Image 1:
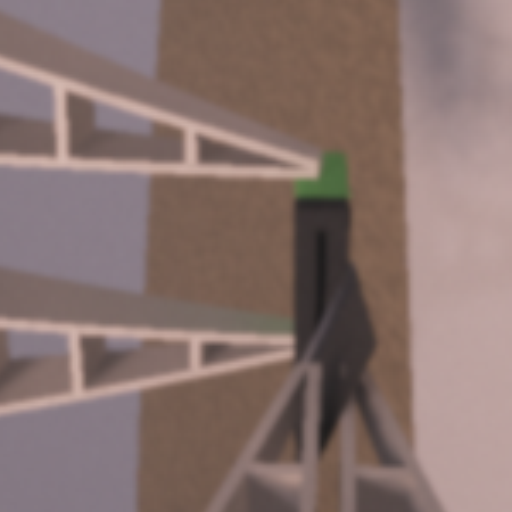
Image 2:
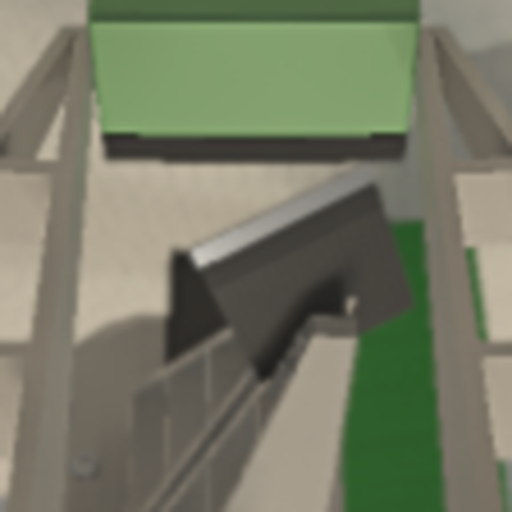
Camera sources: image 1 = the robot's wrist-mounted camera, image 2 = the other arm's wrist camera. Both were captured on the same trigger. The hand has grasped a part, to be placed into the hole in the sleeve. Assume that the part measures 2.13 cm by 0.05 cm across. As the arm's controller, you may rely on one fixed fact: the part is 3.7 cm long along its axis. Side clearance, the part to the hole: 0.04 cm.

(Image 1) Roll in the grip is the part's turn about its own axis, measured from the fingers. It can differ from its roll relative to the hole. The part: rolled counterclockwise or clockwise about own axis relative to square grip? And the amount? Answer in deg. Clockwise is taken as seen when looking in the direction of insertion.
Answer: Clockwise, 23°
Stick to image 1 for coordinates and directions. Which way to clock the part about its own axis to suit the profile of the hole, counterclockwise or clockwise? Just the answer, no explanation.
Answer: Counterclockwise
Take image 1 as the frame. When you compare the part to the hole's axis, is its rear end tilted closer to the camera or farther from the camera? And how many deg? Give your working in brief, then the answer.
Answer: Tip at (321, 325)
30 mm back along its center line: (334, 400)
If it were straight, that would be at (325, 443)
The difference has a component of 40.3 px closer to the camera
At about 6.62 px/mm, that's 40.3 / 6.62 = 6.1 mm
Its rear end leans asin(6.1 / 30) = 12° that way, so its tip points farther from the camera
Answer: Closer, 12°
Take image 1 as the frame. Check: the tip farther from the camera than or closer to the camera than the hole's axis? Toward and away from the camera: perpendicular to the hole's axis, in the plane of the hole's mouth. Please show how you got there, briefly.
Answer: Image 1: tip at (321, 325), hole at (321, 295)
Image 2: tip at (279, 205), hole at (254, 130)
Let g be the gap along the axis, d the offset away from image 1's camera, and s the offset to the right in image 1
s ≈ 0.0 mm
In image 1 it looks 4.4 mm out along the axis: 0.48 g + 0.88 d = 4.4
In image 2 it looks 8.1 mm out along the axis: 0.56 g - 0.03 d - 0.83 s = 8.1
Solving: g = 14.3 mm, d = -2.8 mm
Answer: Closer
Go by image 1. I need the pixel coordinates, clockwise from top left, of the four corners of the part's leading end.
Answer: (350, 263), (353, 264), (293, 386), (291, 384)
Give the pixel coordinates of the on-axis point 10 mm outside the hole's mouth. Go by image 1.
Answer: (321, 327)
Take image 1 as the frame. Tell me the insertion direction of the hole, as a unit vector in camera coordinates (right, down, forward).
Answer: [-0.03, -0.22, 0.98]
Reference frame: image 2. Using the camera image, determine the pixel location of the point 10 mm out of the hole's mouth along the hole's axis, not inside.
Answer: (254, 183)
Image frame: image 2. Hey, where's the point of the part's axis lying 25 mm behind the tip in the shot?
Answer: (321, 304)
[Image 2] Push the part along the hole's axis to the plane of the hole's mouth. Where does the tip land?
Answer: (281, 131)
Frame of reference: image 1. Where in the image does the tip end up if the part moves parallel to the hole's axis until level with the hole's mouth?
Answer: (320, 280)
